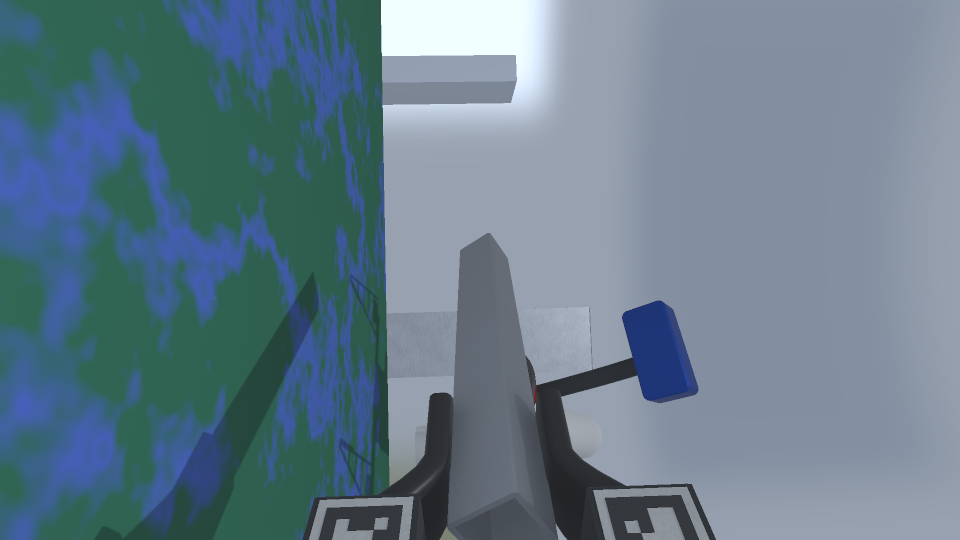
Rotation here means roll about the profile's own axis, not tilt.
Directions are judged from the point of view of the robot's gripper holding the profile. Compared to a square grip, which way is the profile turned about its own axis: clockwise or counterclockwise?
counterclockwise
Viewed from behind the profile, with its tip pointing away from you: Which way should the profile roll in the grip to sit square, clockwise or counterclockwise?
clockwise
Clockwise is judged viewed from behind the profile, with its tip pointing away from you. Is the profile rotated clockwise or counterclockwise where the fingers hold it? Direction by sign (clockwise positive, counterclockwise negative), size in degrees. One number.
-32
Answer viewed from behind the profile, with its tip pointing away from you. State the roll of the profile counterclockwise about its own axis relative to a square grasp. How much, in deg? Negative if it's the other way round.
32
